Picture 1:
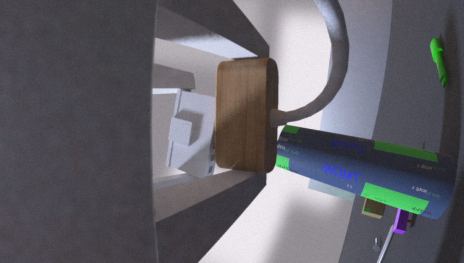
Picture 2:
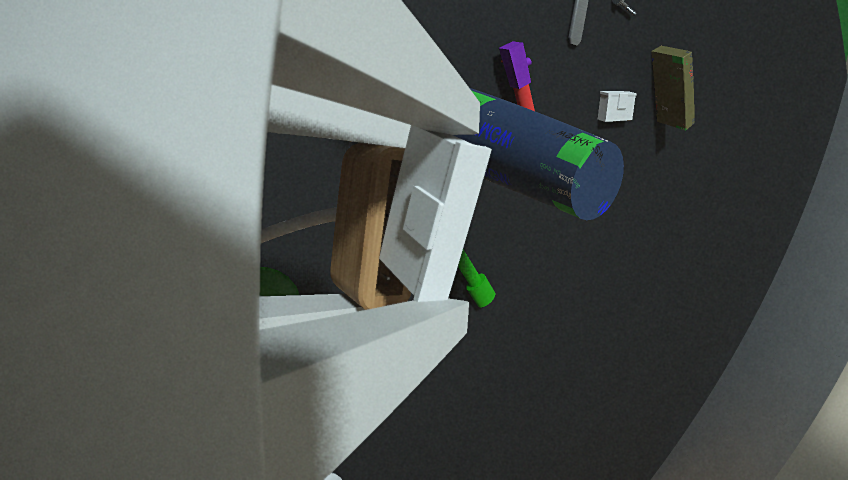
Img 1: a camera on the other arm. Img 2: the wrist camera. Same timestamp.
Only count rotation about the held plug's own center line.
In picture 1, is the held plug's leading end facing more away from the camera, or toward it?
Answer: toward
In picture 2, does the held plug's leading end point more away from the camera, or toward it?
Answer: away
